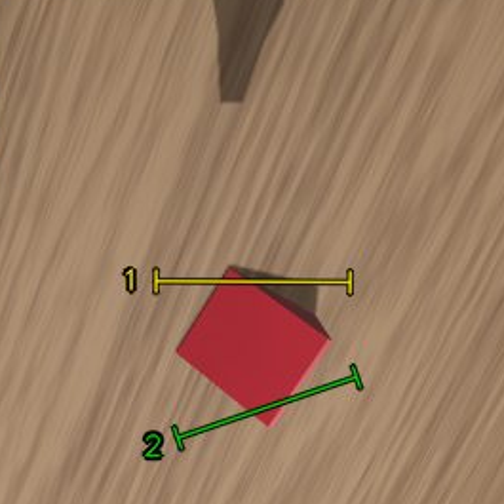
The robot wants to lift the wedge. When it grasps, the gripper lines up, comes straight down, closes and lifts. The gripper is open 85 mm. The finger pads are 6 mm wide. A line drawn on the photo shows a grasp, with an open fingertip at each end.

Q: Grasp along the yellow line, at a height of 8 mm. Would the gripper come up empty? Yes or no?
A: Yes
